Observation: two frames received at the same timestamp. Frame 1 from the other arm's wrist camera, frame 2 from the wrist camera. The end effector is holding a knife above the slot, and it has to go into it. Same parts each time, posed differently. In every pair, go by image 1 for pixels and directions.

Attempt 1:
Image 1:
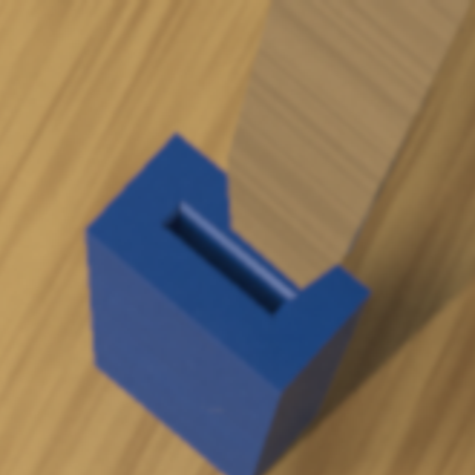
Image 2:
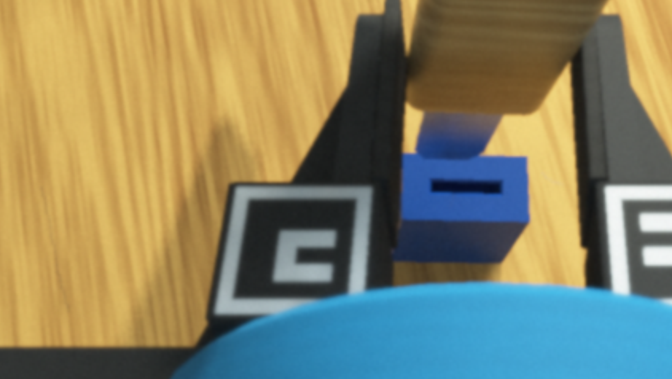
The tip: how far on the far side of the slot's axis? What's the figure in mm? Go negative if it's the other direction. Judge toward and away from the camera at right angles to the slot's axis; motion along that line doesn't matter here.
-4.6
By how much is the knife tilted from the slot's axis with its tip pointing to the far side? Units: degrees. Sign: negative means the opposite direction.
-4.9
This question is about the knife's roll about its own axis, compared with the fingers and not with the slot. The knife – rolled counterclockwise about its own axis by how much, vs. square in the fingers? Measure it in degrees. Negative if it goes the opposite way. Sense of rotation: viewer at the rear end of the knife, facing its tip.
-0.5
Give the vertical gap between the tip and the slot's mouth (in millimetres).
11.1 mm

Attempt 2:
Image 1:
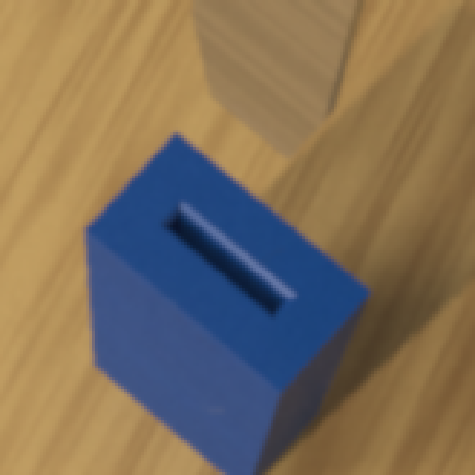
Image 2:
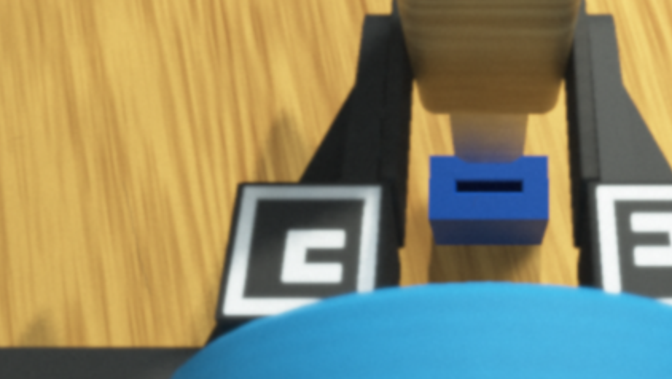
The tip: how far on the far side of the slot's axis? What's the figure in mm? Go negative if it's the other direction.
0.0
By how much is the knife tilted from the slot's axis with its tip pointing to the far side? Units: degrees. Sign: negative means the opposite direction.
0.0
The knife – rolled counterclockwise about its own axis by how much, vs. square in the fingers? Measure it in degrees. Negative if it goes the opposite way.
0.0
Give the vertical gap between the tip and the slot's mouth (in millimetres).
23.0 mm

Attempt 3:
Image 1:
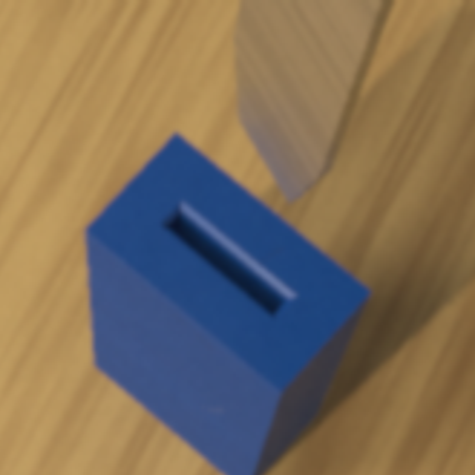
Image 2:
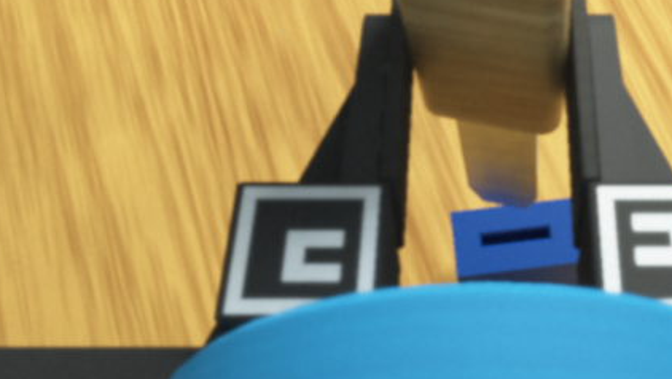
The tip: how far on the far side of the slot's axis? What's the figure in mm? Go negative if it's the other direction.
-1.2
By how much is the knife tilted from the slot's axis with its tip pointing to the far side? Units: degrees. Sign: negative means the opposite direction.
0.0
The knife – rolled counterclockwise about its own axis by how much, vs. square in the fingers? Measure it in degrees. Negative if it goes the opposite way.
-12.2
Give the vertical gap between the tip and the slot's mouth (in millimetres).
20.4 mm
